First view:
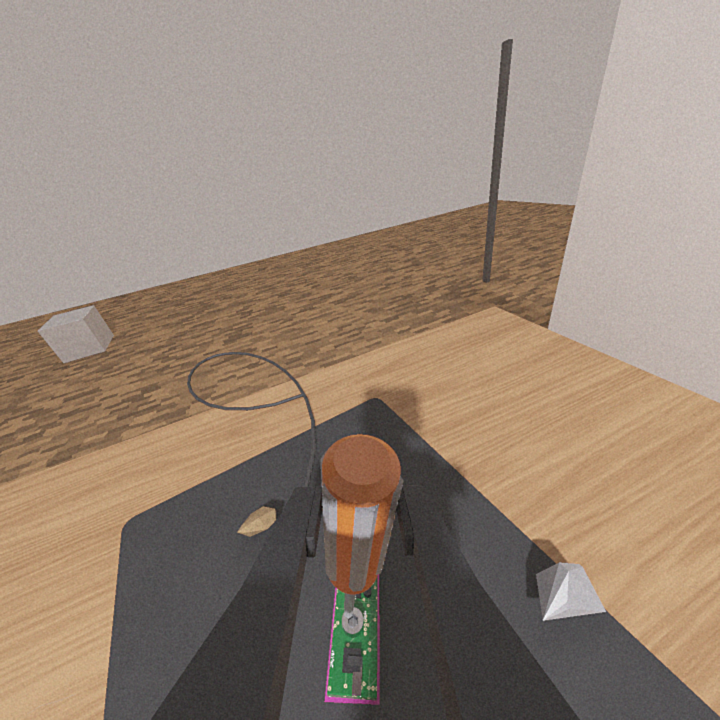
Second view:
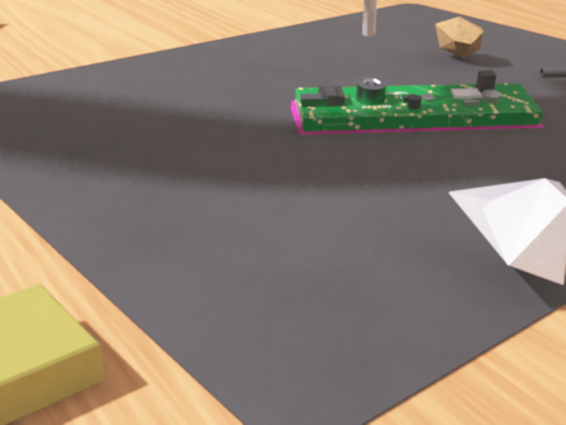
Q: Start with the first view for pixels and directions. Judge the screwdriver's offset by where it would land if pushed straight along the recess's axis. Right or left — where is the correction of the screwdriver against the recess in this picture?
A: Right
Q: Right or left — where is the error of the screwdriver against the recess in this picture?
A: Left
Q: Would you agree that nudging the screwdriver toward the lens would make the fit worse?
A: Yes
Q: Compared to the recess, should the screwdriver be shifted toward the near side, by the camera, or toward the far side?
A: Toward the far side, 2.3 mm.
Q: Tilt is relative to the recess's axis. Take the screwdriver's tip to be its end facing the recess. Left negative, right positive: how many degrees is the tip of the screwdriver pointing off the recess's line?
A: -3°
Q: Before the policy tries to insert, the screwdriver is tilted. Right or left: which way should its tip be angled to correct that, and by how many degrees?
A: Right, 3 degrees
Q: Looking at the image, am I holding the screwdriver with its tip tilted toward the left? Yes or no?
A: Yes
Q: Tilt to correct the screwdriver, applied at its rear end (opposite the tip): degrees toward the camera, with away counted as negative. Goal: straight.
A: -4°
